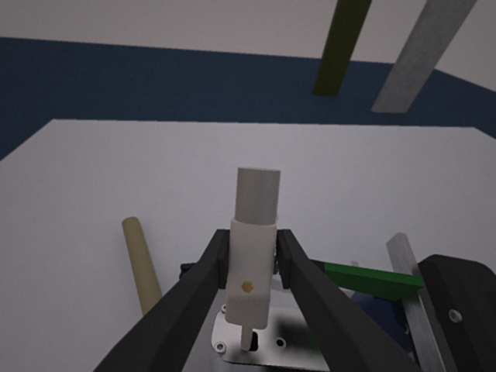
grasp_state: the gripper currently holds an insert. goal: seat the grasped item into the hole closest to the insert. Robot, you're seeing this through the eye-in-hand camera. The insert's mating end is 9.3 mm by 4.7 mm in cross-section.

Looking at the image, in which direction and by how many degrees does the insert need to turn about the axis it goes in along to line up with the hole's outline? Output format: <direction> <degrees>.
counterclockwise 10.5

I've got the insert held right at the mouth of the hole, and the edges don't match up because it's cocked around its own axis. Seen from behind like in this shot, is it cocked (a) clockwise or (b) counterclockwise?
a

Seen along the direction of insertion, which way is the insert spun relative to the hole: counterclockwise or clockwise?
It's spun clockwise.

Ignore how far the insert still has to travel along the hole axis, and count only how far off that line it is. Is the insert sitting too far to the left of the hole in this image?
Yes

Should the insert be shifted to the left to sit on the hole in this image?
No

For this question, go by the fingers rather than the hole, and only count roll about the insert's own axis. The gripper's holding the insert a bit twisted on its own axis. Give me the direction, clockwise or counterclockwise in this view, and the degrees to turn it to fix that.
Counterclockwise, 10.1°

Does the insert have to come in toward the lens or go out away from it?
out

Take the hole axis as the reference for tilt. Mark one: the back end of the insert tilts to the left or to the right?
left

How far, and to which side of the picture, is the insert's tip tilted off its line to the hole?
1.6° to the right

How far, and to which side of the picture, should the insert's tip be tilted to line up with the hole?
1.6° to the left

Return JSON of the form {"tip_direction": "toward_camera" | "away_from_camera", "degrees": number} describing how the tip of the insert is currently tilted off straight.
{"tip_direction": "toward_camera", "degrees": 4.2}

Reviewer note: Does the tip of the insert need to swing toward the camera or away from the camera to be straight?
The tip needs to swing 4.2° away from the camera.
